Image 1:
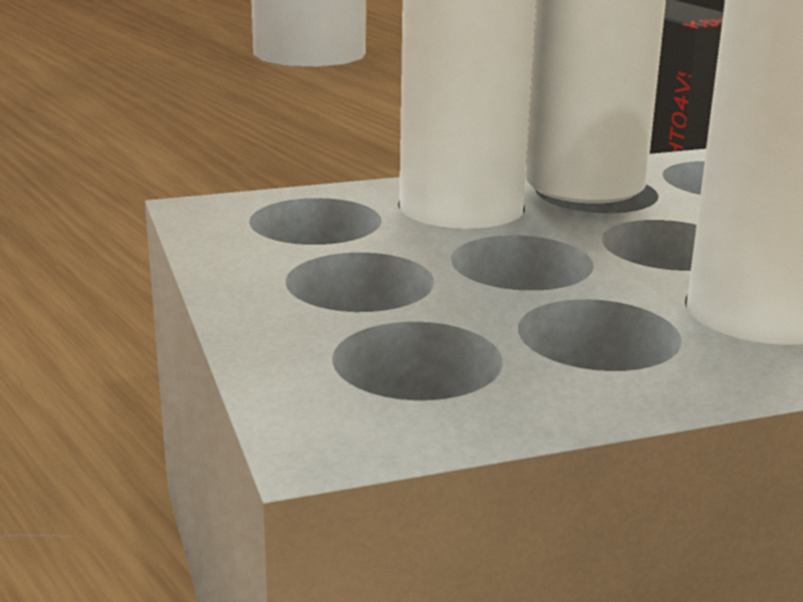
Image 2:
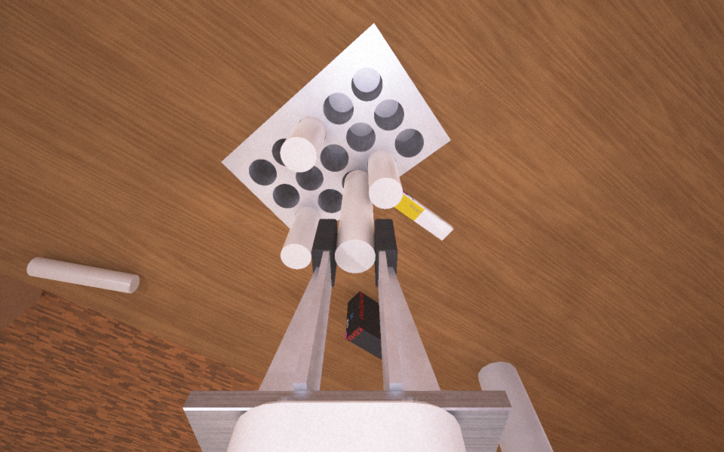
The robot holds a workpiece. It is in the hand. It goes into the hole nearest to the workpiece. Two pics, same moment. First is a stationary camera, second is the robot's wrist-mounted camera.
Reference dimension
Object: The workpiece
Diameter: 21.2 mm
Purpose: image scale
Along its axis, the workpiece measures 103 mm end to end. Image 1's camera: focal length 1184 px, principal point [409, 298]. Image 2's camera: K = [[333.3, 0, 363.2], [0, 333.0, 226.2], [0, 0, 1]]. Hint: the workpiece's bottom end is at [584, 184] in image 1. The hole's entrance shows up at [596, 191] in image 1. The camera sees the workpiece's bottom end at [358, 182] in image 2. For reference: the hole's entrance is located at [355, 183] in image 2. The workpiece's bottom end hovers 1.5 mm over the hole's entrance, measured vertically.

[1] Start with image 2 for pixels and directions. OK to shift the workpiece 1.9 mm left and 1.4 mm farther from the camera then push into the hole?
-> Yes. It's already straight, so go ahead.
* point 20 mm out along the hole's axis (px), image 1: [606, 81]
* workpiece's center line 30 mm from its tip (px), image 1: [599, 14]
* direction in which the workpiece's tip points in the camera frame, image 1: [-0.02, 0.91, 0.42]
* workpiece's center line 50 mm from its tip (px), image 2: [356, 210]
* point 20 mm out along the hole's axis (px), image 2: [355, 193]
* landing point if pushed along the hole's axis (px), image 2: [358, 181]
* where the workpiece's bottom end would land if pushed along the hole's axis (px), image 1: [584, 192]

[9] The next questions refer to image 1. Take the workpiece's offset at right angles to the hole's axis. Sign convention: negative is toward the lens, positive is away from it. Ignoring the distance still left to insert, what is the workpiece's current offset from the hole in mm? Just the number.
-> -0.9

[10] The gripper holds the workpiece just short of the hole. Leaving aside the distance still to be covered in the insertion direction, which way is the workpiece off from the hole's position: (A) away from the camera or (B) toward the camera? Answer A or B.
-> B
